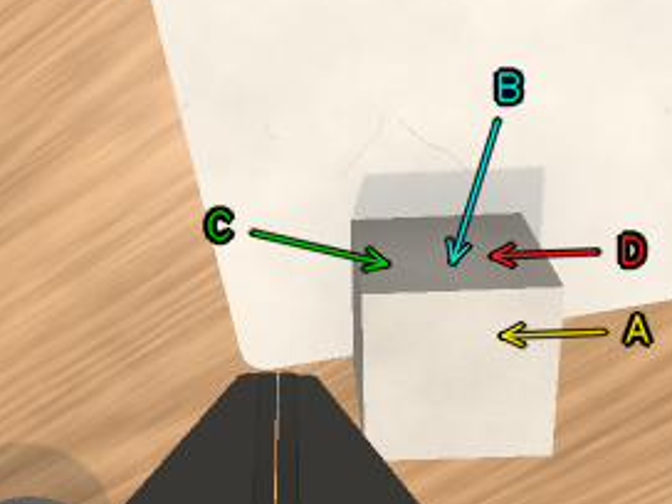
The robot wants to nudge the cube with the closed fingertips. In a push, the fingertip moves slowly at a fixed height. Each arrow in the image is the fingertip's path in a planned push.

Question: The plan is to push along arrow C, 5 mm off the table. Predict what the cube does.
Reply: It slides, and turns clockwise by about 15° (seen from above).
